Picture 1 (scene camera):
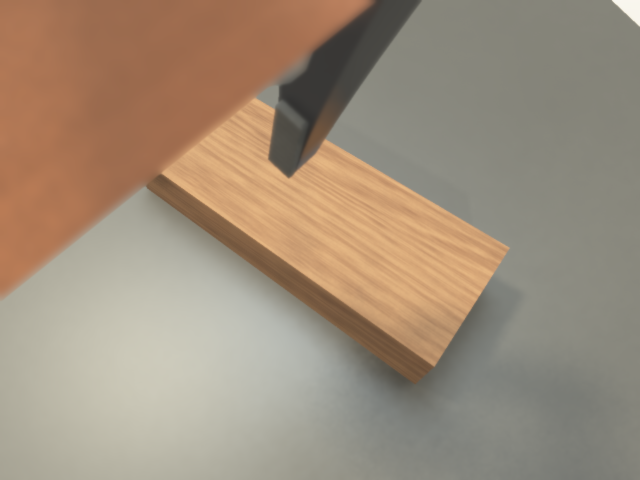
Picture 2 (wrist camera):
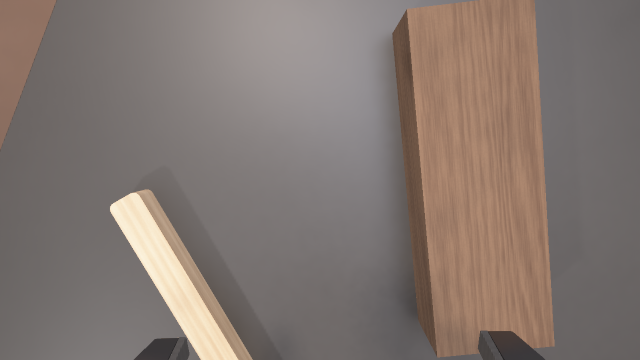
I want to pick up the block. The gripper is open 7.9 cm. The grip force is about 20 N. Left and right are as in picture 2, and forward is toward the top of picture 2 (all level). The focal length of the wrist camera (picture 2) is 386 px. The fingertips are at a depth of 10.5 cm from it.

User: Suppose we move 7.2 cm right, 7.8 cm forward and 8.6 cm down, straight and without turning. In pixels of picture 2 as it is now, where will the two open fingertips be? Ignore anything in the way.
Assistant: [398, 94] and [567, 88]

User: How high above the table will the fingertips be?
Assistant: 3.5 cm

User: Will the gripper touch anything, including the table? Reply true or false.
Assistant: false
